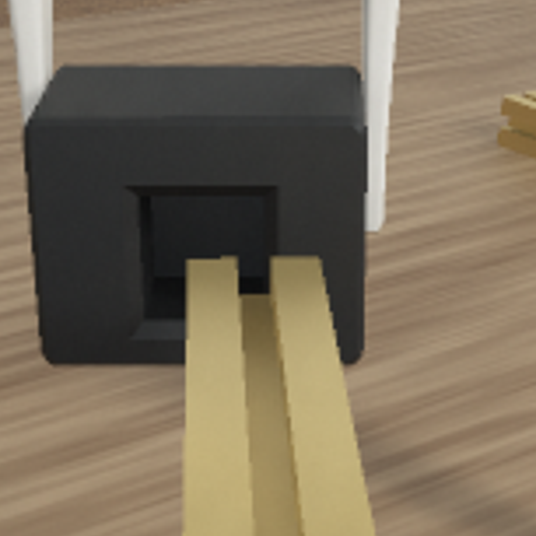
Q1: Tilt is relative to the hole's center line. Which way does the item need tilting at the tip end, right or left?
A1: Right
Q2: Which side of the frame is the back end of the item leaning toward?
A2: Right
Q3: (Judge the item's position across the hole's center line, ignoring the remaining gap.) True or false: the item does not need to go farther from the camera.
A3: True
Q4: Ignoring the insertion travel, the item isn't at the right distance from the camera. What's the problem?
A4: It's too far from the camera.
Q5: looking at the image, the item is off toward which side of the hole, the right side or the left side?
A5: the right side
